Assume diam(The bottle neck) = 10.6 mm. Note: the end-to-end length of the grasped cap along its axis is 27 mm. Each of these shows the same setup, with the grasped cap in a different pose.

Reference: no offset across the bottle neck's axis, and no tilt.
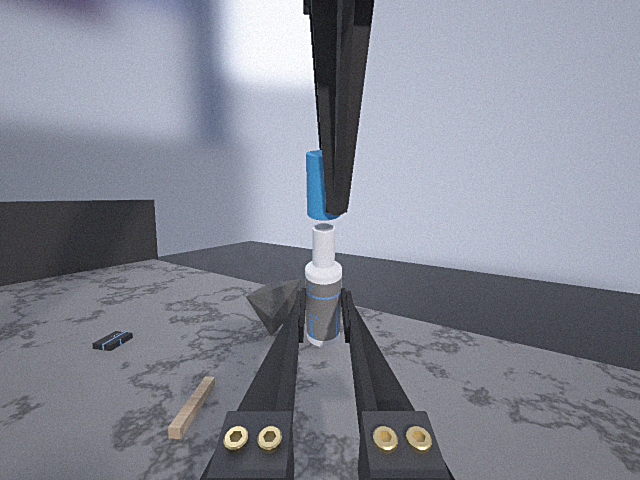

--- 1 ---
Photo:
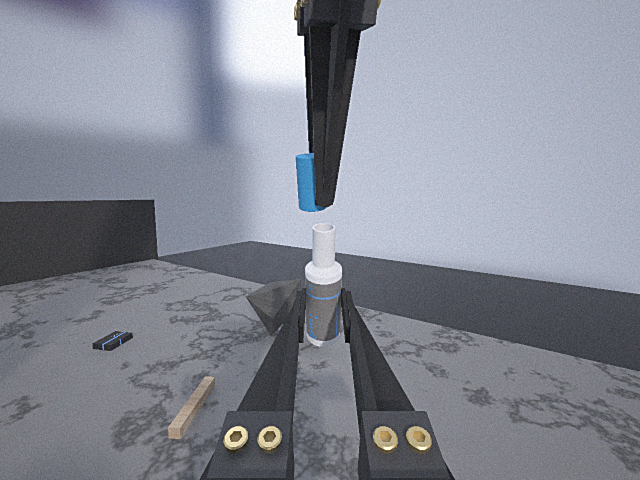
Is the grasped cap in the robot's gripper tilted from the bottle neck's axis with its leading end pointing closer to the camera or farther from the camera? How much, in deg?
1° closer

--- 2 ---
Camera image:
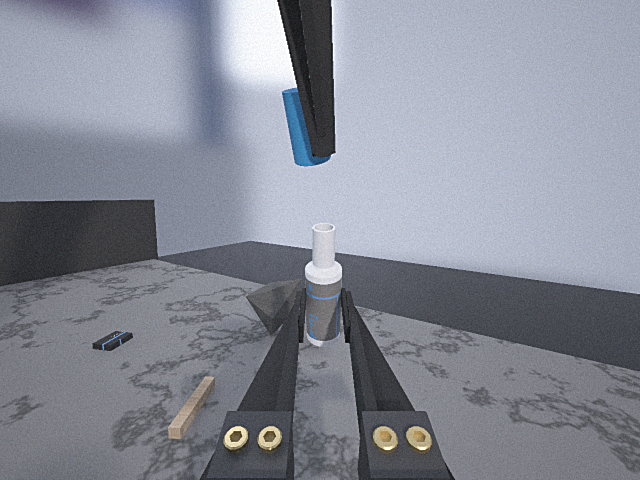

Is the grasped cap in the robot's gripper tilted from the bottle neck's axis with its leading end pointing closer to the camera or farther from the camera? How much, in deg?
7° farther

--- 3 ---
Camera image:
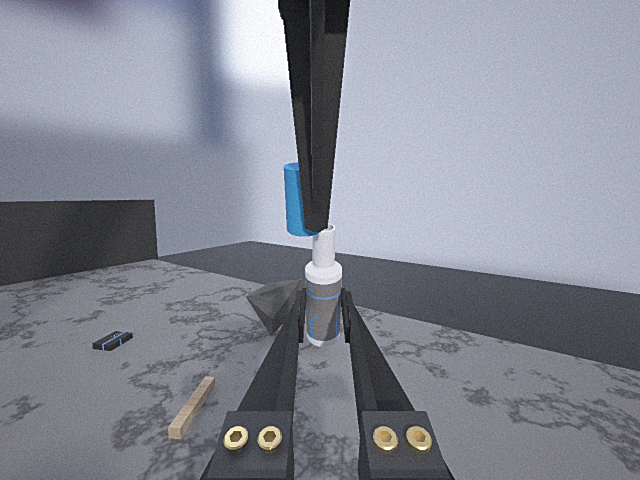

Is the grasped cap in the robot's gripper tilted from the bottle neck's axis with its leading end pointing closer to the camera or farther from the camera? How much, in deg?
0°

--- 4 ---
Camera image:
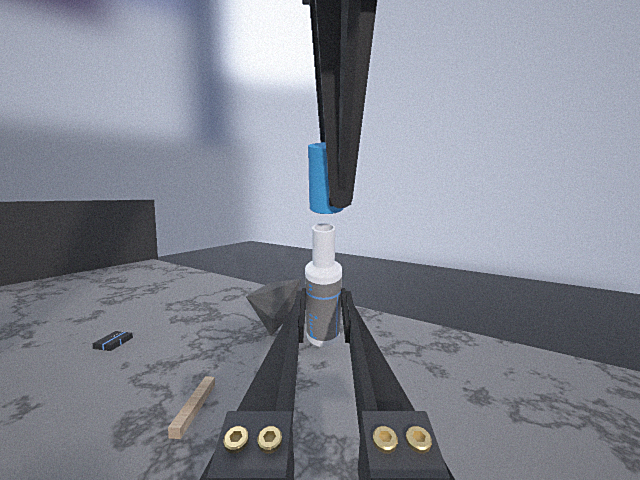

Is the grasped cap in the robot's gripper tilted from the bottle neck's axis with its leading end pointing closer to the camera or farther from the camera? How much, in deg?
0°

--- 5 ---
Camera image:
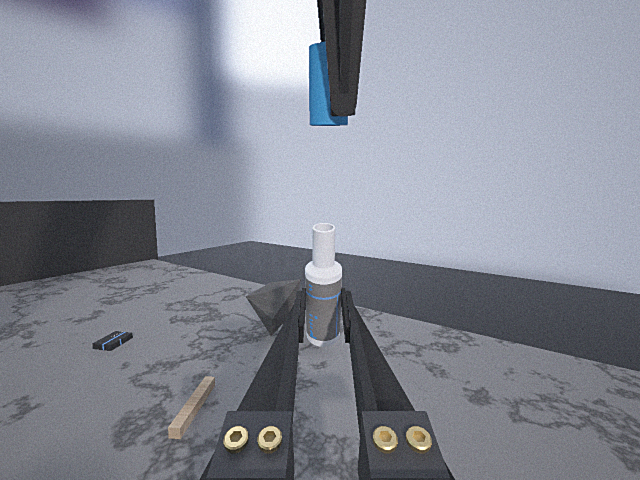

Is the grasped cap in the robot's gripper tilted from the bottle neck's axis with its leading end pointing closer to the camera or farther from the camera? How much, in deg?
7° closer
